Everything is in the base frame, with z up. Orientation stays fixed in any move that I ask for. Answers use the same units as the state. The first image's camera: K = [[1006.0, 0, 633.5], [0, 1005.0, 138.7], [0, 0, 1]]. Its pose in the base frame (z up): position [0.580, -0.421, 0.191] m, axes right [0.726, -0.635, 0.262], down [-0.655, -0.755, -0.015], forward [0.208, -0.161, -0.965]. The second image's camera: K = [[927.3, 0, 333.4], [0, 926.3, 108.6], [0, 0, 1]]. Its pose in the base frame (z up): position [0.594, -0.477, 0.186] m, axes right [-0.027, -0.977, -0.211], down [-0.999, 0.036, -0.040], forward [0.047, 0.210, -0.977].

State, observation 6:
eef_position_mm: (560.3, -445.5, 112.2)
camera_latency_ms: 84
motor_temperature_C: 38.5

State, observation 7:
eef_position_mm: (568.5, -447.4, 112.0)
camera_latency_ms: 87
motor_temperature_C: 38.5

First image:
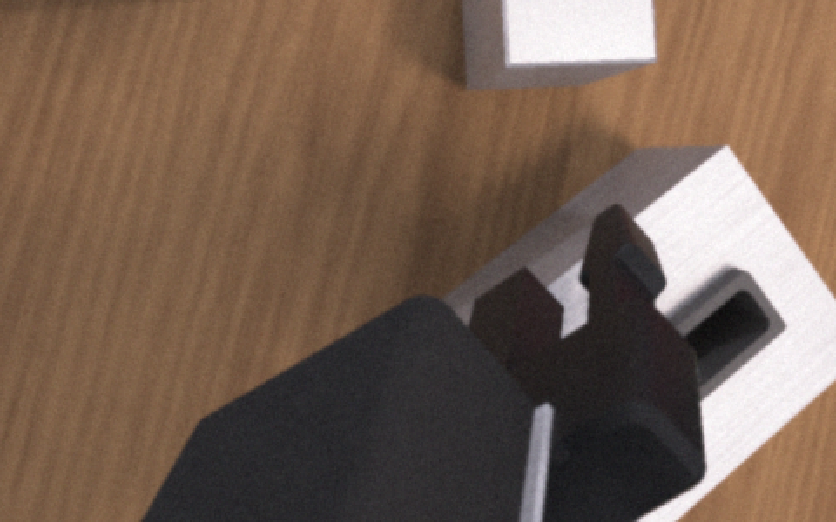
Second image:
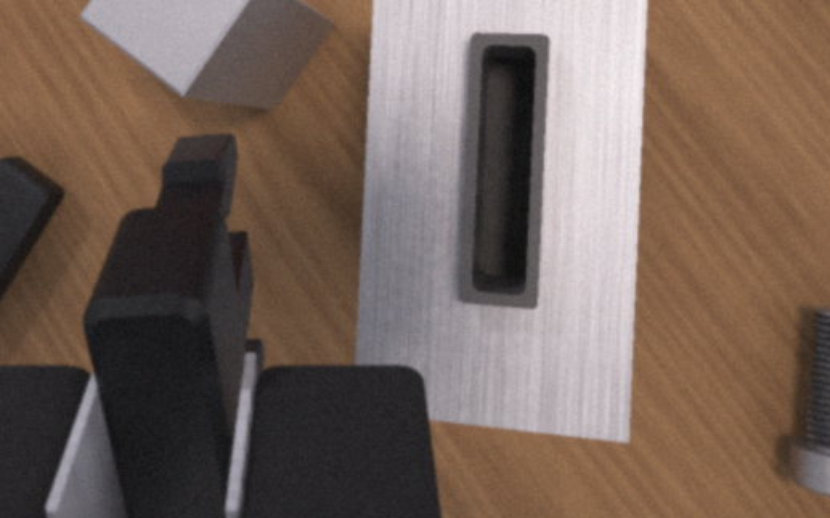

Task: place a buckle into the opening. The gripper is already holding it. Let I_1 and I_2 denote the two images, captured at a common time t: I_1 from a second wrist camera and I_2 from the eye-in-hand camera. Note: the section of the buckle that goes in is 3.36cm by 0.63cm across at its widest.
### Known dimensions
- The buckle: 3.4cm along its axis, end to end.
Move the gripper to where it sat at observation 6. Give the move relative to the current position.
(-8.2, 1.9, 0.2)

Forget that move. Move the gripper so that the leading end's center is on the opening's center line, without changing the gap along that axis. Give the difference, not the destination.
(8.2, -30.1, 0.0)
